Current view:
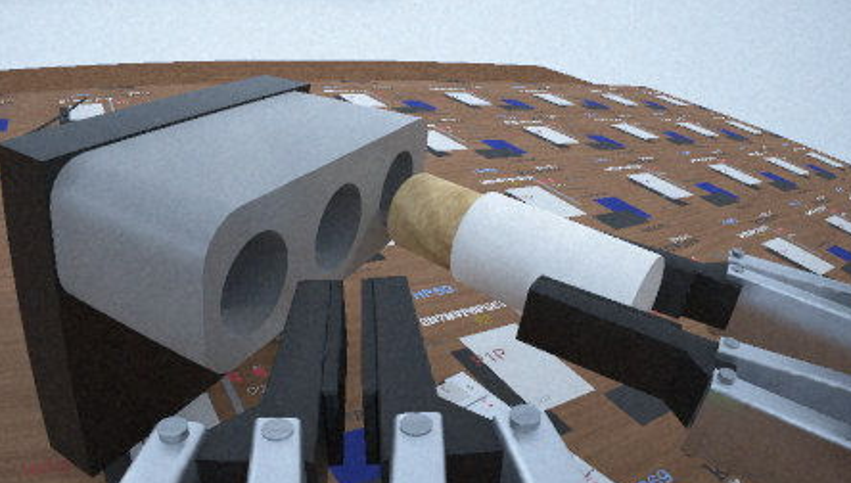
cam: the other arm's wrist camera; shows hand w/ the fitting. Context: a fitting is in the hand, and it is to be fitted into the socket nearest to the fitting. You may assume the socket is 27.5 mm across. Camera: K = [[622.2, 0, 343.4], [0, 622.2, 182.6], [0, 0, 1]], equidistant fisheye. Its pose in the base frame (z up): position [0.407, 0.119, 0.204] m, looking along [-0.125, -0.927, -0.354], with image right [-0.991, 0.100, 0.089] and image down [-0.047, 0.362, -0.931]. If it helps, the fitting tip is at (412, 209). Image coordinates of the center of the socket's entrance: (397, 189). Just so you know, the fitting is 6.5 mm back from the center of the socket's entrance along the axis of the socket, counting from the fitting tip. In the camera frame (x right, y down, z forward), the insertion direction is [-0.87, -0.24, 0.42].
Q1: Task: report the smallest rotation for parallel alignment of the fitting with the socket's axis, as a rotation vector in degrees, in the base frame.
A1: [0, -1, 17]
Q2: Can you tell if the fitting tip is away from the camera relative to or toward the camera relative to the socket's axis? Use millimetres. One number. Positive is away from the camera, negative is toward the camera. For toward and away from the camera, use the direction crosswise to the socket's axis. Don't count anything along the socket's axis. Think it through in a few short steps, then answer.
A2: Tip at (412, 209), socket at (397, 189)
Gap along the axis ≈ 6.5 mm
Pushed straight in, it lands at (395, 204)
Its miss has a component of 2.2 px away from the camera
Scale that way ≈ 0.99 px/mm
Offset = 2.2 / 0.99 = 2.2 mm
So: 2.2
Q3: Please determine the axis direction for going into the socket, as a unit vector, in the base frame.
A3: [0.82, -0.57, 0.00]
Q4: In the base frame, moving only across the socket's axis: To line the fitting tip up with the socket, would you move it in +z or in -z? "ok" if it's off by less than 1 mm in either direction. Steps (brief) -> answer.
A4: Move down in the image ≈ -5.3 mm, along [0.22, 0.32, -0.92]
Move away from the camera ≈ -2.2 mm, along [-0.52, -0.76, -0.39]
z: -5.3 × -0.92 + -2.2 × -0.39 = 5.7 mm
So: +z
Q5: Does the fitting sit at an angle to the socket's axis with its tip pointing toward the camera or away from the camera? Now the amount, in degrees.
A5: 16 degrees away
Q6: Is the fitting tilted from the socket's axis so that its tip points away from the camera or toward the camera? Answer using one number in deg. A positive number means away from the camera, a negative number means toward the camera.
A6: 16
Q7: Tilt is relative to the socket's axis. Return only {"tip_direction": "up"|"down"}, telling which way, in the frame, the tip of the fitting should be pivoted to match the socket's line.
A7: {"tip_direction": "down"}
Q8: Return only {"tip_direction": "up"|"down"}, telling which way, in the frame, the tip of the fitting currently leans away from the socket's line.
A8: {"tip_direction": "up"}
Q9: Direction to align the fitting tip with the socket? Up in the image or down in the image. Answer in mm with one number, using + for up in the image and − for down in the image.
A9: 5.3
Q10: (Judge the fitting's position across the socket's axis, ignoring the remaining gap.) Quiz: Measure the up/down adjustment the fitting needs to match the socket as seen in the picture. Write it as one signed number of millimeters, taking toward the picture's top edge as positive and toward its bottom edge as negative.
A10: +5.3 mm
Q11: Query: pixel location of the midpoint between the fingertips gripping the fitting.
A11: (552, 276)
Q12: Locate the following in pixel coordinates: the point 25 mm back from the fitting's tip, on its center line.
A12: (470, 234)
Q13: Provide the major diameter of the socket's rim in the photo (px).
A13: 79
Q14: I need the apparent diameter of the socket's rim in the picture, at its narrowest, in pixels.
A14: 27
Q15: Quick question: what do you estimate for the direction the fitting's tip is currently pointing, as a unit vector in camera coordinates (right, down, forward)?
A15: [-0.70, -0.30, 0.65]
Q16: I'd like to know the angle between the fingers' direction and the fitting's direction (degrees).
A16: 10
